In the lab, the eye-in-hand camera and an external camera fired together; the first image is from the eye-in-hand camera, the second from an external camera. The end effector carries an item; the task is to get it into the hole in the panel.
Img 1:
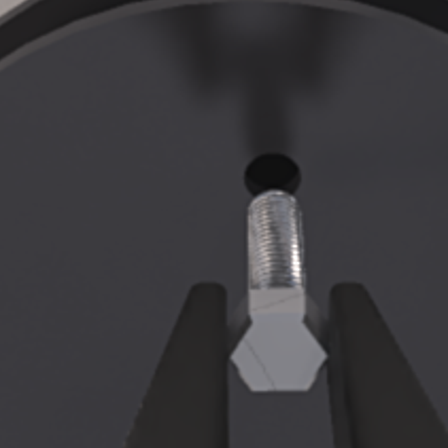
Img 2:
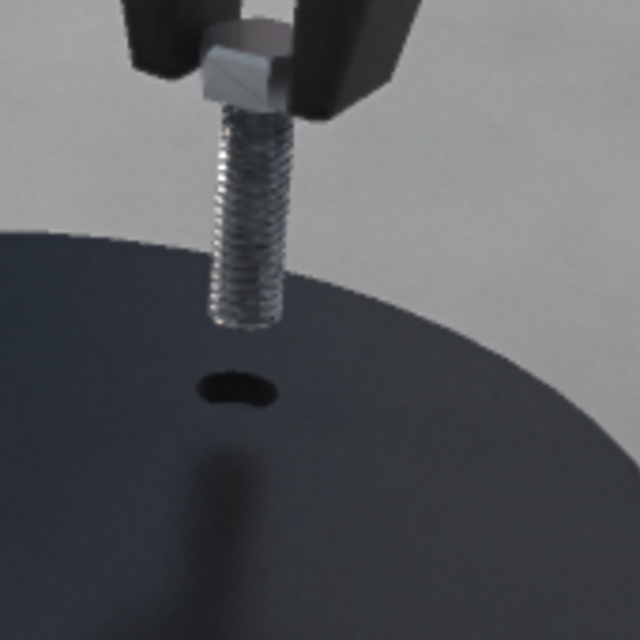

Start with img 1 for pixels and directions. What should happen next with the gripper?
It's lined up and straight, so push it straight in.
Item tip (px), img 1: (274, 211)
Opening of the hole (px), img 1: (272, 177)
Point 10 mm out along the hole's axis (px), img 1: (276, 228)
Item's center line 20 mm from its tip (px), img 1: (277, 327)
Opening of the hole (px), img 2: (237, 390)
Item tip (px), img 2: (244, 316)
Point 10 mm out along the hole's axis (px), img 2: (248, 281)
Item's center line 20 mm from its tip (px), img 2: (260, 87)
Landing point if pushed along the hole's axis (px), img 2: (237, 390)
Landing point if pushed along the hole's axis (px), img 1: (272, 178)
